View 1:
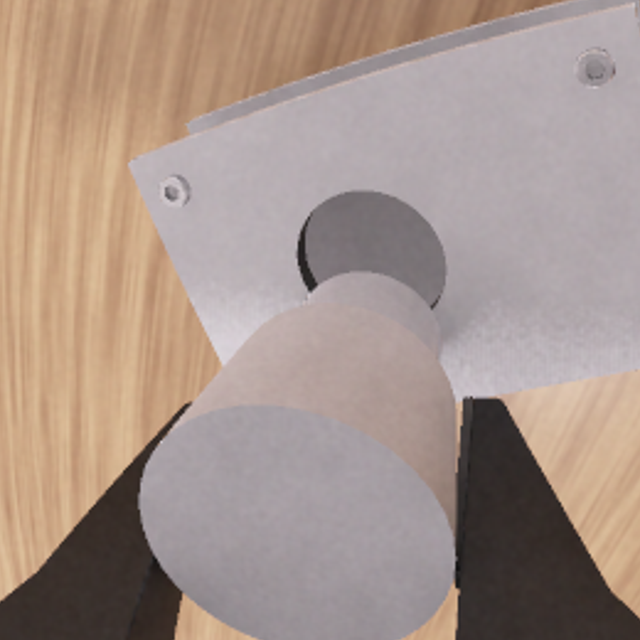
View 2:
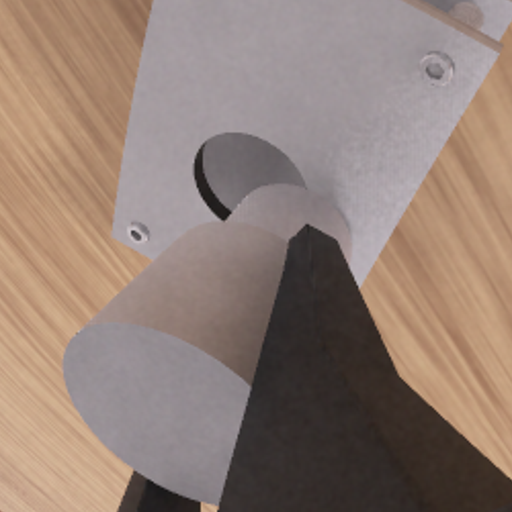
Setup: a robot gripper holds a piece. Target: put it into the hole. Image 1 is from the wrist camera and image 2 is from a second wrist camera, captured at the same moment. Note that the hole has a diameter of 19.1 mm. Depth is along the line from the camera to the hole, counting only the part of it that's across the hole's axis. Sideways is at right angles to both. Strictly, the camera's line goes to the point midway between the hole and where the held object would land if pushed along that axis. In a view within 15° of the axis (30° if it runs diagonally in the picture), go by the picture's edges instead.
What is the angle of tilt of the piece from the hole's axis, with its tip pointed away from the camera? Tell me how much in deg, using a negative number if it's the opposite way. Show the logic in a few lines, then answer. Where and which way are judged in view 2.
Tip at (294,236)
30 mm back along its center line: (205,373)
If it were straight, that would be at (203,388)
The difference has a component of 11.9 px closer to the camera
At about 4.1 px/mm, that's 11.9 / 4.1 = 2.9 mm
Its back end leans asin(2.9 / 30) = 6° that way, so its tip points farther from the camera
Final answer: 6
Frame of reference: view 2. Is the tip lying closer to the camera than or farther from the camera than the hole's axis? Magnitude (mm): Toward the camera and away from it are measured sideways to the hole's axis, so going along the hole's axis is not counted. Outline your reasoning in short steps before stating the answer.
View 2: tip at (294,236), hole at (249,187)
View 1: tip at (368,337), hole at (370,263)
Let g be the gap along the axis, d the offset away from view 2's camera, and s the offset to the right in view 2
s ≈ 9.6 mm
In view 2 it looks 1.7 mm out along the axis: 0.71 g + 0.7 d - 0.05 s = 1.7
In view 1 it looks 4.9 mm across the axis (right is positive): -0.75 d + 0.66 s = 4.9
Solving: g = 1.2 mm, d = 1.9 mm
Final answer: farther, 1.9 mm
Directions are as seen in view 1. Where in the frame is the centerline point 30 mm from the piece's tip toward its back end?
(312,485)
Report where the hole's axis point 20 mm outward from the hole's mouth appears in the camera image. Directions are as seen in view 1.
(316,349)
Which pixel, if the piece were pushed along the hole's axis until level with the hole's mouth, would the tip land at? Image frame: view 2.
(296,231)
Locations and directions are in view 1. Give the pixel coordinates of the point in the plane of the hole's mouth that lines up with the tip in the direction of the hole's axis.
(371,333)
